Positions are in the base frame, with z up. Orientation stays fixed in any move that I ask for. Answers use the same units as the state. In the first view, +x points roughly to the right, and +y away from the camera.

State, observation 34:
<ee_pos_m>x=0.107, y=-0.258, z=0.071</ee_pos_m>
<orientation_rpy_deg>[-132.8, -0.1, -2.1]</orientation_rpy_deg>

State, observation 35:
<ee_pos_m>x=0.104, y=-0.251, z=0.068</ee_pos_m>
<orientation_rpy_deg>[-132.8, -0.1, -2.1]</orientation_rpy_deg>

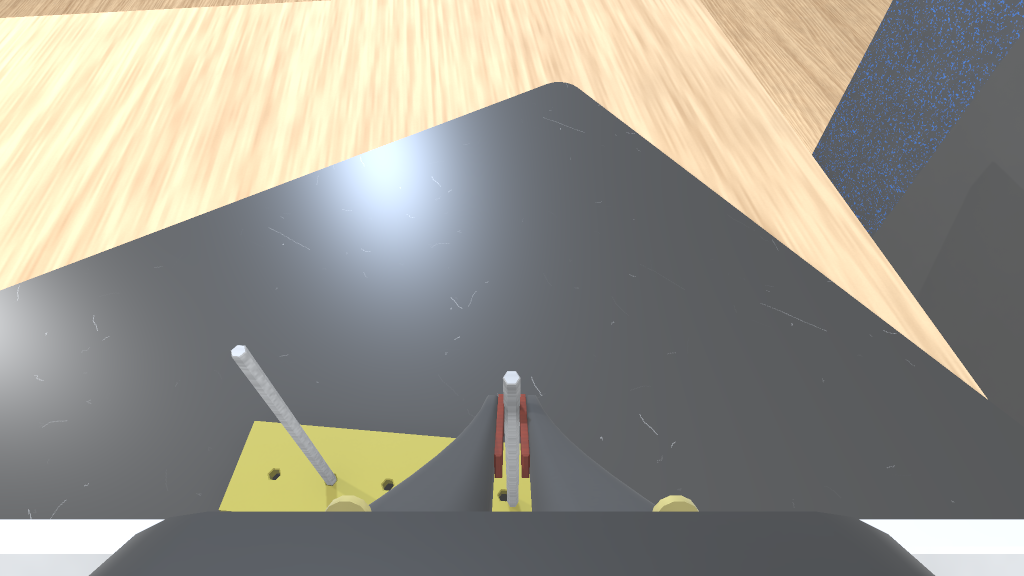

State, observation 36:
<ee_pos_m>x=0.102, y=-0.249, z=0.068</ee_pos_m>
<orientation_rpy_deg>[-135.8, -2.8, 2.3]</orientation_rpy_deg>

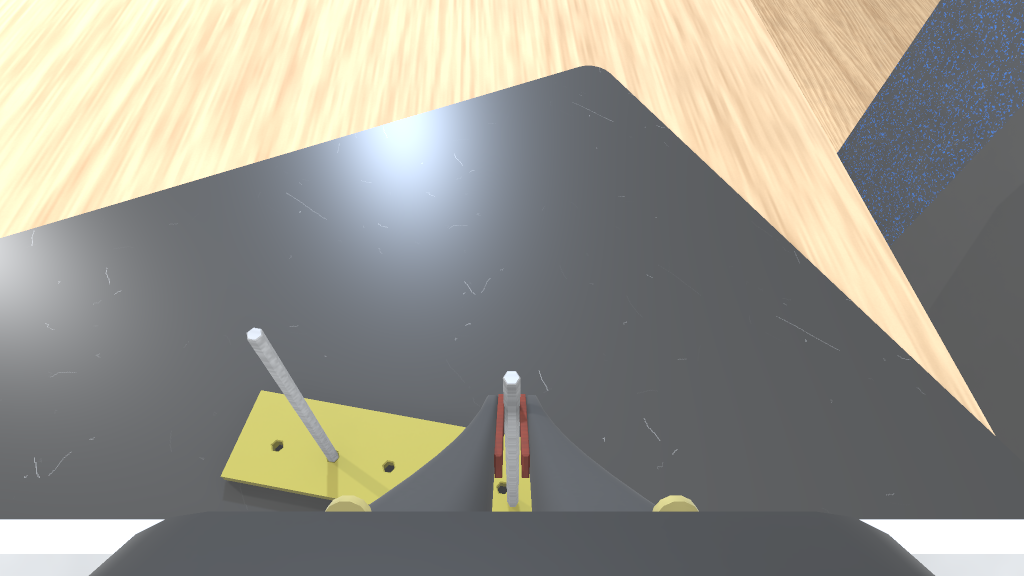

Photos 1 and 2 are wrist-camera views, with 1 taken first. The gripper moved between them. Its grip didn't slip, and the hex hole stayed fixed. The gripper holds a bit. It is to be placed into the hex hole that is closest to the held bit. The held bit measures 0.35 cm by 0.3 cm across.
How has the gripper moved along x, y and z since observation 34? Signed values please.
x=-0.005, y=0.009, z=-0.003
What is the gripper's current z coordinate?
0.068
